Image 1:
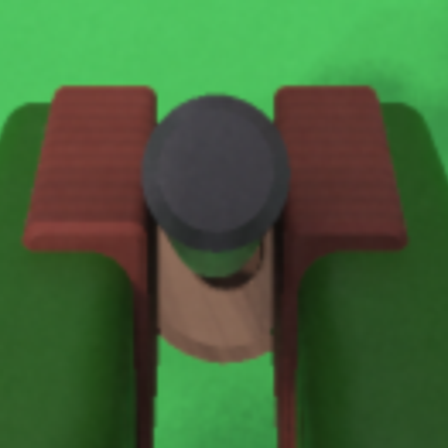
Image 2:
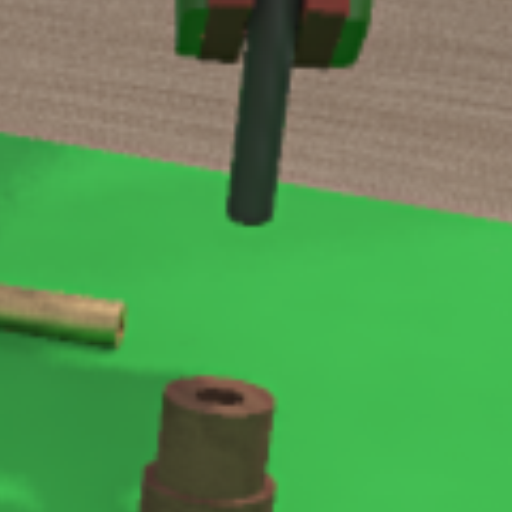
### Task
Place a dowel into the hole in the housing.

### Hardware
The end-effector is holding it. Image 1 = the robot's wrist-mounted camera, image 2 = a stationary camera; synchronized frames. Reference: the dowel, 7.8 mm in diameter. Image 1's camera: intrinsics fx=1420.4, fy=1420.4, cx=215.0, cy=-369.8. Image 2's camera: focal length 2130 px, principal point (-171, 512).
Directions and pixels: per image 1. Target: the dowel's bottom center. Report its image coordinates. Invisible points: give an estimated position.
(214, 229)
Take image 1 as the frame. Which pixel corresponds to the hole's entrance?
(226, 248)
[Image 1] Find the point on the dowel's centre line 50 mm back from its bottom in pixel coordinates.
(215, 180)
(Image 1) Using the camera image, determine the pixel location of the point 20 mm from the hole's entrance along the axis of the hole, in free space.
(227, 239)
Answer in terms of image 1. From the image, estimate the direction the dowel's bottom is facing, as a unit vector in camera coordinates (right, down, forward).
[0.00, 0.43, 0.90]
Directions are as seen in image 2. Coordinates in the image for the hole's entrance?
(219, 395)
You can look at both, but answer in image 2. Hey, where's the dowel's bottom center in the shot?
(248, 220)
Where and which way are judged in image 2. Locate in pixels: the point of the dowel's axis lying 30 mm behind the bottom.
(271, 36)
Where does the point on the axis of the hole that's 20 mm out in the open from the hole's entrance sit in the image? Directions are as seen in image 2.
(233, 282)
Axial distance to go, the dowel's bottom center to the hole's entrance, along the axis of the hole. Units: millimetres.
30.8 mm
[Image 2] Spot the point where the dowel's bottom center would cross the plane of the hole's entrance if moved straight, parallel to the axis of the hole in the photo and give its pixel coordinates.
(226, 396)
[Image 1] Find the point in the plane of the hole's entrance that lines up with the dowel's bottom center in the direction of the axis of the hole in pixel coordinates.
(215, 244)
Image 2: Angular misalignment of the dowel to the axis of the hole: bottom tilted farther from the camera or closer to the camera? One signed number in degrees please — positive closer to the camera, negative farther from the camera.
-0.1
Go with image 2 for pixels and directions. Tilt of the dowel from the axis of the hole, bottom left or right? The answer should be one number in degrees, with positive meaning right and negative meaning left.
0.1
